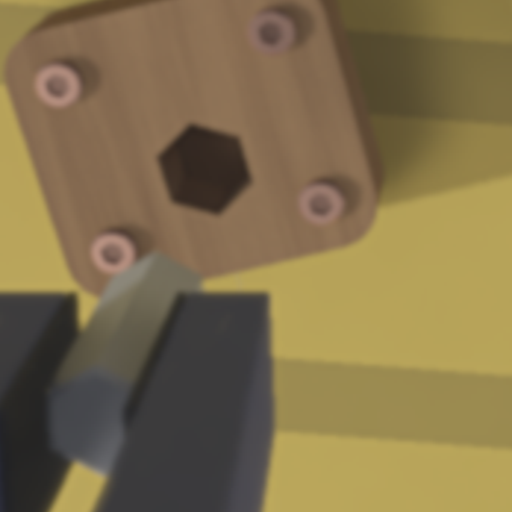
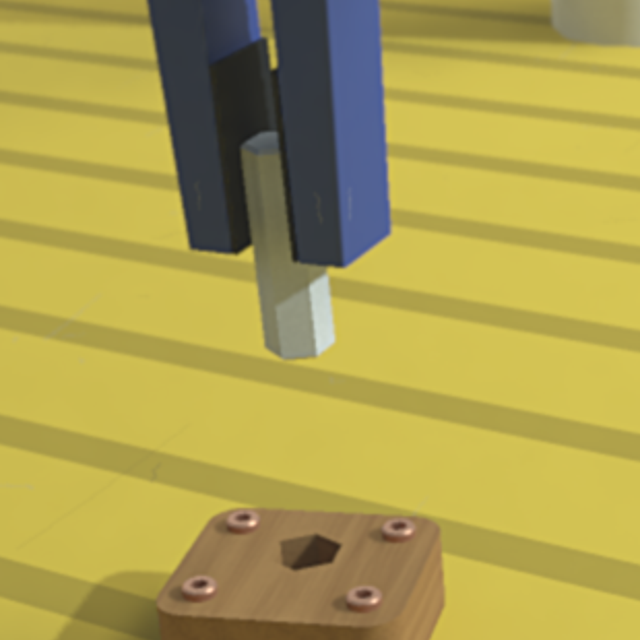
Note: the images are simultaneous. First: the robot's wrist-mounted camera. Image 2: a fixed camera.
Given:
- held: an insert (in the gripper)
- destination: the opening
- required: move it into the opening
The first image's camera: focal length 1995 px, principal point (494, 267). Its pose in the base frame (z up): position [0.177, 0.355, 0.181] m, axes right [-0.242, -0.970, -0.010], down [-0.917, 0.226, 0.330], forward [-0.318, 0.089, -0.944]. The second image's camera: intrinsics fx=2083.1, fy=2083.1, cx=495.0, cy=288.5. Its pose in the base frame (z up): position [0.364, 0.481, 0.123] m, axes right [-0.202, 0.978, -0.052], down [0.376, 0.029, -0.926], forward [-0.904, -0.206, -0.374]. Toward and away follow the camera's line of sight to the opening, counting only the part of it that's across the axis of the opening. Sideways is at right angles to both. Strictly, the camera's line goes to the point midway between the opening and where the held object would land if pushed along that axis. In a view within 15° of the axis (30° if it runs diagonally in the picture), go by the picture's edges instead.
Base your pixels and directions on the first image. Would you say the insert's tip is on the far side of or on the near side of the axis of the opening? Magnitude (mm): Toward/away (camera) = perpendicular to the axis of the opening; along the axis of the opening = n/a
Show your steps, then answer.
The first image: tip at (160, 298), opening at (204, 169)
The second image: tip at (300, 348), opening at (305, 551)
Let g be the gap along the axis, d the offset away from the first image's camera, and s the offset to the right in the first image
s ≈ 1.7 mm
In the first image it looks 12.0 mm out along the axis: 0.32 g + 0.95 d - 0.01 s = 12.0
In the second image it looks 26.4 mm out along the axis: 0.88 g + 0.23 d + 0.42 s = 26.4
Solving: g = 28.4 mm, d = 3.1 mm
Final answer: far side, 3.1 mm
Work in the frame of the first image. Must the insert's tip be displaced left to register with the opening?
yes
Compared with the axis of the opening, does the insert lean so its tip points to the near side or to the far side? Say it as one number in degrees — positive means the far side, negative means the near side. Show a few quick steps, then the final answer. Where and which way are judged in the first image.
Tip at (160, 298)
20 mm back along its center line: (120, 380)
If it were straight, that would be at (118, 384)
The difference has a component of 4.6 px to the near side
At about 11.51 px/mm, that's 4.6 / 11.51 = 0.4 mm
Its back end leans asin(0.4 / 20) = 1° that way, so its tip points to the far side
Final answer: +1
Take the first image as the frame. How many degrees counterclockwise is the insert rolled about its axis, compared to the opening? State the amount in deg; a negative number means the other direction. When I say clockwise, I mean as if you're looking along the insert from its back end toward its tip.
-14
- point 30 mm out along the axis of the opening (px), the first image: (154, 266)
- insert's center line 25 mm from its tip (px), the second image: (279, 168)
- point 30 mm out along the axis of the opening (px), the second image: (285, 348)
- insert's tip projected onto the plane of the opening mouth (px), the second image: (318, 540)
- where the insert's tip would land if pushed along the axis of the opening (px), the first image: (207, 202)
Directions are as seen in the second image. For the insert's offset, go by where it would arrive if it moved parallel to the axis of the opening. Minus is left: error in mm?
1.9 mm
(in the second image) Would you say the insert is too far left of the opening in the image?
No
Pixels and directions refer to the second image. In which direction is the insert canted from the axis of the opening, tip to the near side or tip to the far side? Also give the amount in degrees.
far side, 1 degree
